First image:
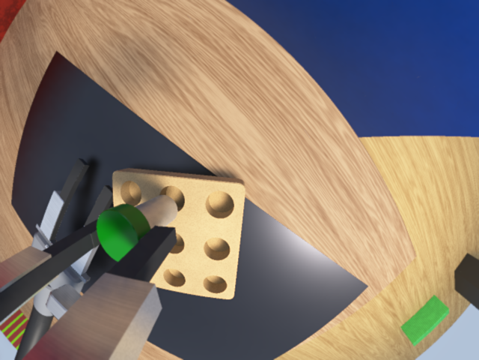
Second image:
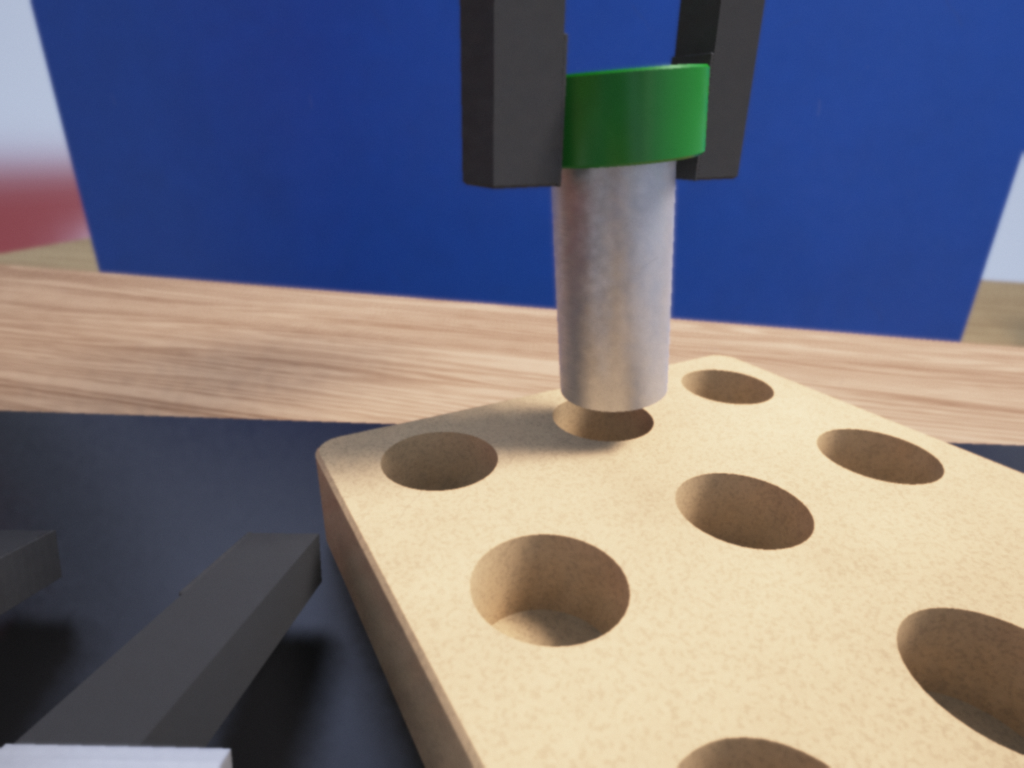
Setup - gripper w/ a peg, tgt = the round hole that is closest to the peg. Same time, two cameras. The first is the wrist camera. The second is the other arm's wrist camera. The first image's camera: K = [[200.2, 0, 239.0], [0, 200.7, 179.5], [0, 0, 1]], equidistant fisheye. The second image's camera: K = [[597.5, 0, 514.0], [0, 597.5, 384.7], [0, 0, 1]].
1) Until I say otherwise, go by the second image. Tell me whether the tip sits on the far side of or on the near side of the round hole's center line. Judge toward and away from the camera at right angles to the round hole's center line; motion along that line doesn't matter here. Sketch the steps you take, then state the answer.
The second image: tip at (613,386), round hole at (602,417)
The first image: tip at (164,208), round hole at (171,199)
Let g be the gap along the axis, d the offset away from the second image's camera, and s the offset to the right in the second image
s ≈ 1.9 mm
In the second image it looks 7.5 mm out along the axis: 0.9 g + 0.43 d = 7.5
In the first image it looks 10.0 mm out along the axis: 0.44 g - 0.89 d - 0.15 s = 10.0
Solving: g = 11.2 mm, d = -6.0 mm
Answer: Near side
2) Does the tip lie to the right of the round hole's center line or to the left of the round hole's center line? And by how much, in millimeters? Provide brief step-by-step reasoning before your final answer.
Tip at (613,386), round hole at (602,417)
Gap along the axis ≈ 11.3 mm
Pushed straight in, it lands at (609,428)
Its miss has a component of 7.6 px right
Scale that way ≈ 4.02 px/mm
Offset = 7.6 / 4.02 = 1.9 mm
Answer: Right, 1.9 mm
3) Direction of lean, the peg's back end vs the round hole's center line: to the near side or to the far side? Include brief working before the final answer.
If it were straight, the peg would be seen about 67° from end-on
It's seen about 64° from end-on
Its back end leans 67 - 64 = 3° to the near side, so its tip points to the far side
Answer: Near side
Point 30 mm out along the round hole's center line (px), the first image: (158,209)
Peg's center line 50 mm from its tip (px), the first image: (131,228)
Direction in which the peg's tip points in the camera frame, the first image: [0.12, -0.14, 0.98]
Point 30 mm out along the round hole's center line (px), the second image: (612,303)
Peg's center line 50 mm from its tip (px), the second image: (612,166)
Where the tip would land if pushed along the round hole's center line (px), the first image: (169,205)
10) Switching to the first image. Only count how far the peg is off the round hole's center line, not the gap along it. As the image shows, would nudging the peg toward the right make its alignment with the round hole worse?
No
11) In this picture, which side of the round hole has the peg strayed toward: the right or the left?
It has strayed toward the left.
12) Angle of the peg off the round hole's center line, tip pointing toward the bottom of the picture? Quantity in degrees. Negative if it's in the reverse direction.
+1
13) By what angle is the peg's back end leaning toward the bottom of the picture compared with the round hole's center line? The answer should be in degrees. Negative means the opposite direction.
-1
